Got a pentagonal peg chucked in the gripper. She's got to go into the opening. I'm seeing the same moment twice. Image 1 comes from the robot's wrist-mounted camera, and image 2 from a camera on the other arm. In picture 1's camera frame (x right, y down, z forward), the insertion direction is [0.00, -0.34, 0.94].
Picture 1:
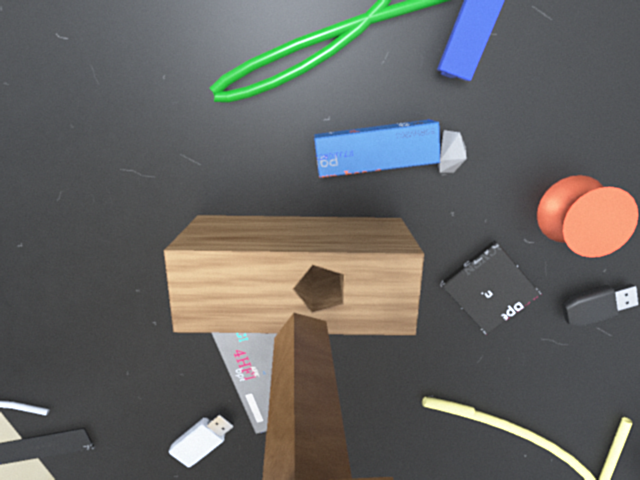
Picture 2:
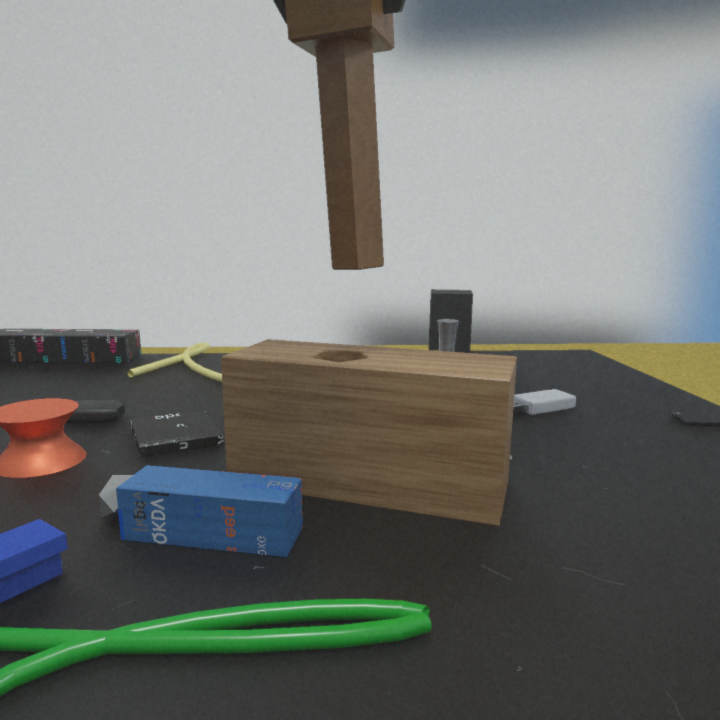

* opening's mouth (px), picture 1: [320, 289]
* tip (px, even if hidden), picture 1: [303, 335]
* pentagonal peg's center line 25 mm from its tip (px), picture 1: [305, 378]
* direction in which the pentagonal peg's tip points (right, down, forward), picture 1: [-0.06, -0.29, 0.95]
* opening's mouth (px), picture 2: [340, 355]
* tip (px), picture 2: [358, 267]
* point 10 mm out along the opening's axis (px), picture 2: [340, 329]
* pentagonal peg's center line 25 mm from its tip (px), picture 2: [353, 197]
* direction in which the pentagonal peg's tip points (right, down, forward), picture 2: [0.06, 0.96, 0.27]
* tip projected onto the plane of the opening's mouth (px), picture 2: [357, 355]
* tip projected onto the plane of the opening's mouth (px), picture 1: [305, 293]
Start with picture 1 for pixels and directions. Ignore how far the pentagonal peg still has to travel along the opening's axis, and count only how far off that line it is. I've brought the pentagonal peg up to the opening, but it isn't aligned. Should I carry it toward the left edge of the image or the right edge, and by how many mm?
The right edge, 6 mm
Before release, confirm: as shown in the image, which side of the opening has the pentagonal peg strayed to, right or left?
Left
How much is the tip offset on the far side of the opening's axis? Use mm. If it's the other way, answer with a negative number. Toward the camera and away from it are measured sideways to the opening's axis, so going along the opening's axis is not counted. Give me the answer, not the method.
2
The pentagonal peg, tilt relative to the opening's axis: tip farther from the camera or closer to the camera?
farther
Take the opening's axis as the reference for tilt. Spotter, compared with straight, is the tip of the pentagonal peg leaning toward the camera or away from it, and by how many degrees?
Away from the camera, 3°
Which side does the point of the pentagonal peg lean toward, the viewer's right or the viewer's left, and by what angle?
The viewer's left, 3°
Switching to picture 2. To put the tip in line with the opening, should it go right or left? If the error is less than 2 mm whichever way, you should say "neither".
left
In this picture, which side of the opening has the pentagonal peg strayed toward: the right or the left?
It has strayed toward the right.
